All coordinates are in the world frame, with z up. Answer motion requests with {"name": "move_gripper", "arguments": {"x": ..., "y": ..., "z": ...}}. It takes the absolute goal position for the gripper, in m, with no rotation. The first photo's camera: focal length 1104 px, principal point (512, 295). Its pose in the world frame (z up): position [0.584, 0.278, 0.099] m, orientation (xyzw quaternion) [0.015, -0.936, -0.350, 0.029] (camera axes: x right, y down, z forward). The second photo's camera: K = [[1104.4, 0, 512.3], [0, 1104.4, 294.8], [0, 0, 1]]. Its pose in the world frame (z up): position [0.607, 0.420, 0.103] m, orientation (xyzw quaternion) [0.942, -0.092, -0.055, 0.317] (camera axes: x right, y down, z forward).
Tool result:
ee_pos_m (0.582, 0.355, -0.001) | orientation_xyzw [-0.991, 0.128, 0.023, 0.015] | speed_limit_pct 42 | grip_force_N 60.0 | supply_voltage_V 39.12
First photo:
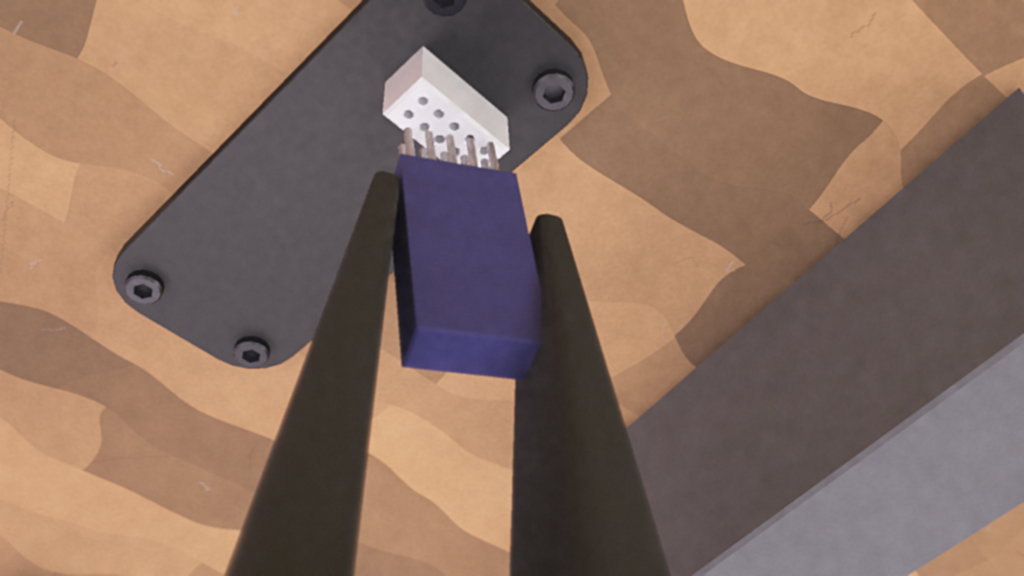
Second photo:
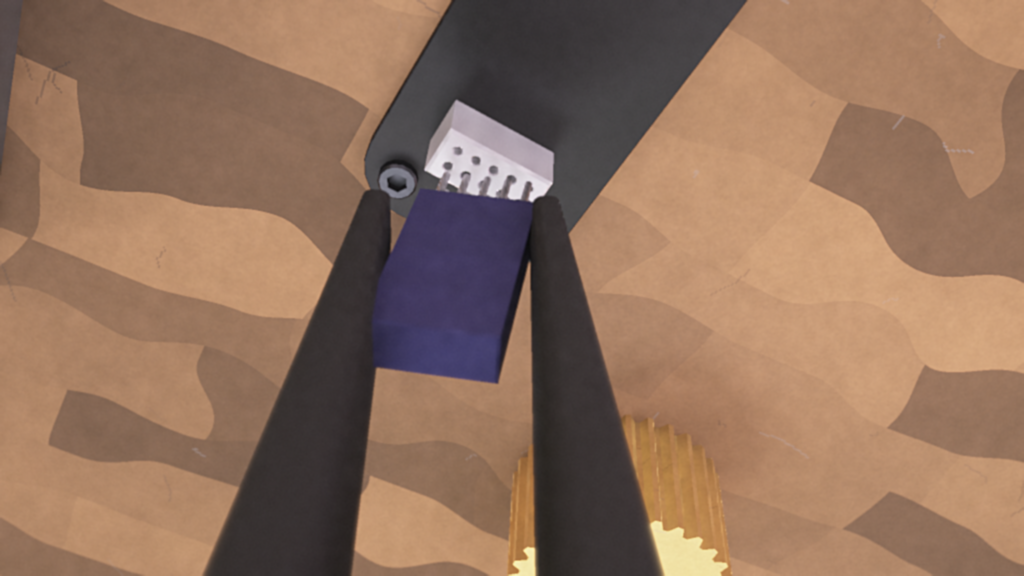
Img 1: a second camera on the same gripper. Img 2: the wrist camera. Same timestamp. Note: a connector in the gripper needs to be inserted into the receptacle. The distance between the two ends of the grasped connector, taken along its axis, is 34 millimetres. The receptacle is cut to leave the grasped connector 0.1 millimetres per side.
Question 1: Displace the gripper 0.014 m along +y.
{"name": "move_gripper", "arguments": {"x": 0.582, "y": 0.369, "z": -0.001}}
